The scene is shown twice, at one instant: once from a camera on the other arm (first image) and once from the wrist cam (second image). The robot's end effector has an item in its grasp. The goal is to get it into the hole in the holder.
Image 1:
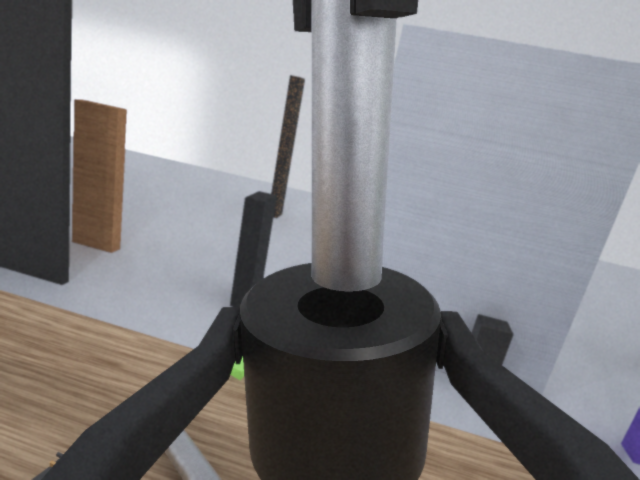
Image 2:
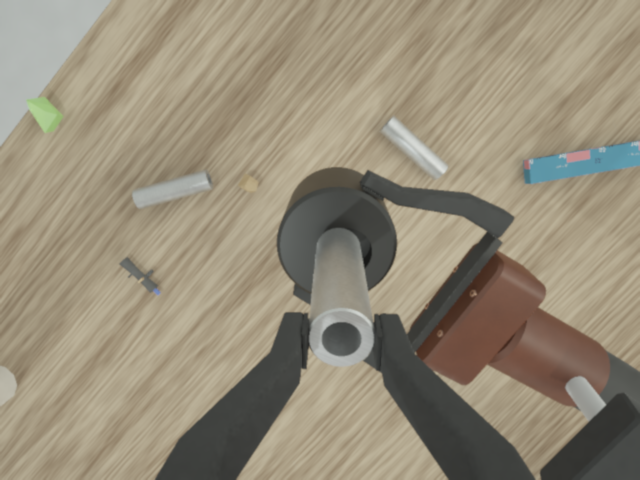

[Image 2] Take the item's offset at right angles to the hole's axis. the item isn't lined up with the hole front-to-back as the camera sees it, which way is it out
forward, toward the camera
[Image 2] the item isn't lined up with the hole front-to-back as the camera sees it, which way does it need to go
back, away from the camera
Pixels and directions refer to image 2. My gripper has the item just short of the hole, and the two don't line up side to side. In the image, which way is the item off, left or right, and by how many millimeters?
Left, 5 mm
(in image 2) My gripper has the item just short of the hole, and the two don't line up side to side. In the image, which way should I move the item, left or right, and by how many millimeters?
Right, 5 mm
